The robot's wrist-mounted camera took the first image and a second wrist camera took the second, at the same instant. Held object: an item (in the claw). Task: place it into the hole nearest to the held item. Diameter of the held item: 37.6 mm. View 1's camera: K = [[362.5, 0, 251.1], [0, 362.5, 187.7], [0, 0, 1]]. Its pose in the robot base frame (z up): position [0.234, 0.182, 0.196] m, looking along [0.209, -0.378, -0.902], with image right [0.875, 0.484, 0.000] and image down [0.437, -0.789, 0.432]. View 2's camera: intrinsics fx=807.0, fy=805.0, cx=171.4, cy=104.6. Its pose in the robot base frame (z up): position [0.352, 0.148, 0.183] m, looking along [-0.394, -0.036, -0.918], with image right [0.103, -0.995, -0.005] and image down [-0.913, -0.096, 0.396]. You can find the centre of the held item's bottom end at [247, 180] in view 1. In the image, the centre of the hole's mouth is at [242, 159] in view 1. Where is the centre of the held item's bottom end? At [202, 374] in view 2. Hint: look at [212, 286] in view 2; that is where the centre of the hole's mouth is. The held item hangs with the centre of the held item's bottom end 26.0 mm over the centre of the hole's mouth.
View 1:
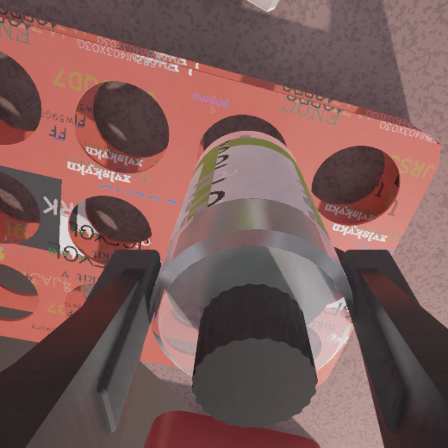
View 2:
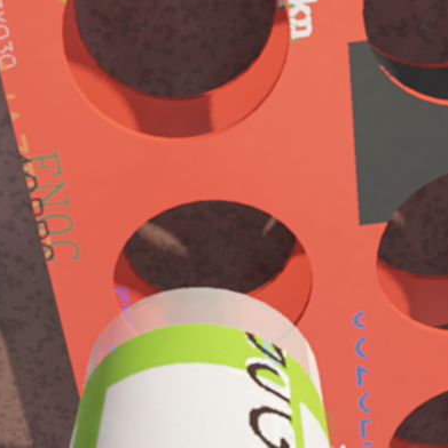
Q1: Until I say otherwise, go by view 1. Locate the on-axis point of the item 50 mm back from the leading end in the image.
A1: [250, 259]
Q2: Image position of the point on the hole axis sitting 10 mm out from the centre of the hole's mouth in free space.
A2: [242, 168]
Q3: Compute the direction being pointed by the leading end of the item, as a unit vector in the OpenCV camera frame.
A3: [-0.03, -0.39, 0.92]
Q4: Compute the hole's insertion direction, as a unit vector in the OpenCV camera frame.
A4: [0.00, -0.43, 0.90]
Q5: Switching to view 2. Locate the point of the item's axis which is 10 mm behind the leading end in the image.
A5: [200, 419]
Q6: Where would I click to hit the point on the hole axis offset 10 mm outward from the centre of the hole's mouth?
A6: [214, 318]
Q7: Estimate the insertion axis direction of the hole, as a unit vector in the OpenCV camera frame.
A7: [0.01, -0.40, 0.92]
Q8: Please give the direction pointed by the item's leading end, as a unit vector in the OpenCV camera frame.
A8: [0.06, -0.39, 0.92]
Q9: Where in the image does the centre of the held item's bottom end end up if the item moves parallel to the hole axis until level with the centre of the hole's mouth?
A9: [198, 281]
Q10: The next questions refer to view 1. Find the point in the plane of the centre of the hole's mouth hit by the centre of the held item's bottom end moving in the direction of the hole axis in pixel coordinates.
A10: [247, 155]
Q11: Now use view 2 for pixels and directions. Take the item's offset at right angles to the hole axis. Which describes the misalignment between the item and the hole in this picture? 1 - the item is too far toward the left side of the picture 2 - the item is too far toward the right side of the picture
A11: 1
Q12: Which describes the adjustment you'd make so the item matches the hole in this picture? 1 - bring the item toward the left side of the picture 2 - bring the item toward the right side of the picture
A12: 2
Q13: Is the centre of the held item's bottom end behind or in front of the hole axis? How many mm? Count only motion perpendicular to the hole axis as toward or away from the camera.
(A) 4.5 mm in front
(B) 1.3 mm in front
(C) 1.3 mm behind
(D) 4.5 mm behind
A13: B
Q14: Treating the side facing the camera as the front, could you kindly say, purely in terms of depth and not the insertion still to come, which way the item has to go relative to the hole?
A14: Toward the back
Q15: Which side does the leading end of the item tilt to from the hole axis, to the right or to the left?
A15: right
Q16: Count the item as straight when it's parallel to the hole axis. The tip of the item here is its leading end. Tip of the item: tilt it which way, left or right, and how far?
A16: 3° to the left
